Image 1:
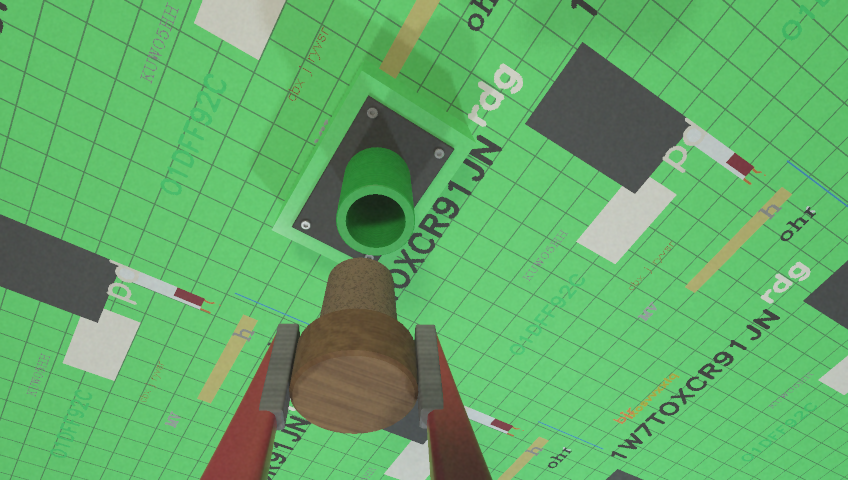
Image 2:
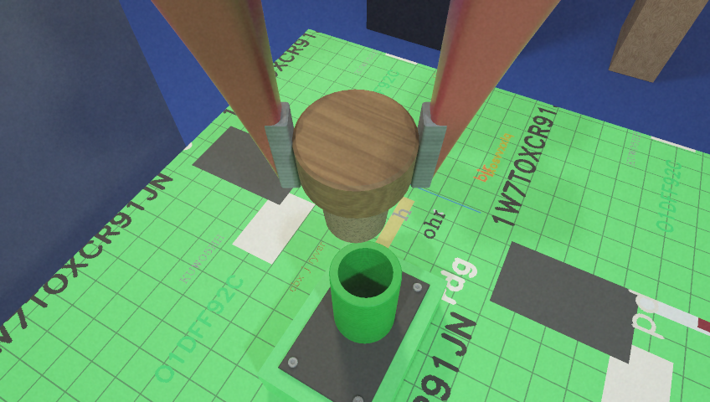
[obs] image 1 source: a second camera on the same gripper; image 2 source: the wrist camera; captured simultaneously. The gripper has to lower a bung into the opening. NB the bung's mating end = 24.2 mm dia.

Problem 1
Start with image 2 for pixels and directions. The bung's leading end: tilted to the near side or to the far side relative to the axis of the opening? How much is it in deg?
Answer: Far side, 7°

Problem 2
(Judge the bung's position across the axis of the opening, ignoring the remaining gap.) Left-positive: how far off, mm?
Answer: 4.2 mm

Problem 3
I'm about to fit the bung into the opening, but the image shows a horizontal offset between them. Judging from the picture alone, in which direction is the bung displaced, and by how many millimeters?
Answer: Left, 4.2 mm.

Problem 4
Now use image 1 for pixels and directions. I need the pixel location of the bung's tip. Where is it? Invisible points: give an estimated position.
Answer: [360, 283]

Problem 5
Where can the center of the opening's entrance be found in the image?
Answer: [375, 221]

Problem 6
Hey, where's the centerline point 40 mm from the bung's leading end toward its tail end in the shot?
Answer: [355, 378]

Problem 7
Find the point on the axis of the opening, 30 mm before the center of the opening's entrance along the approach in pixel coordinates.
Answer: [374, 258]

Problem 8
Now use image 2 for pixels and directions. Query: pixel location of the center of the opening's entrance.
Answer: [365, 272]

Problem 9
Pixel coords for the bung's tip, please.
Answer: [355, 214]

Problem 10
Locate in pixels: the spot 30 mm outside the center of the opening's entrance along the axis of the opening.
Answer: [366, 236]

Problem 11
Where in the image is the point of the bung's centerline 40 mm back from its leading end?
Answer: [355, 148]

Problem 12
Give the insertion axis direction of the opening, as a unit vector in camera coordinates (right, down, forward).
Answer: [0.00, 0.59, 0.81]

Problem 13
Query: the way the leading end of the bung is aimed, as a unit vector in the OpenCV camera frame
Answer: [0.00, 0.48, 0.88]

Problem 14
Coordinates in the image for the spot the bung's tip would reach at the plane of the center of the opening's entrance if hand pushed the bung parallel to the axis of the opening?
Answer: [356, 273]

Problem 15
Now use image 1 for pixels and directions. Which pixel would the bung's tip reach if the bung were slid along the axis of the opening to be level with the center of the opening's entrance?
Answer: [365, 223]

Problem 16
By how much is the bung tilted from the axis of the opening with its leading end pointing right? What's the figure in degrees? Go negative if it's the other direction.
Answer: -1

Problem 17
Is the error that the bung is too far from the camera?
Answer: Yes

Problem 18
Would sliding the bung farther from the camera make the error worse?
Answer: Yes

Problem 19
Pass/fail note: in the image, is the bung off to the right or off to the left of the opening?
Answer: Off to the left

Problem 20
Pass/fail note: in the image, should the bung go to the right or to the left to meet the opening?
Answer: To the right
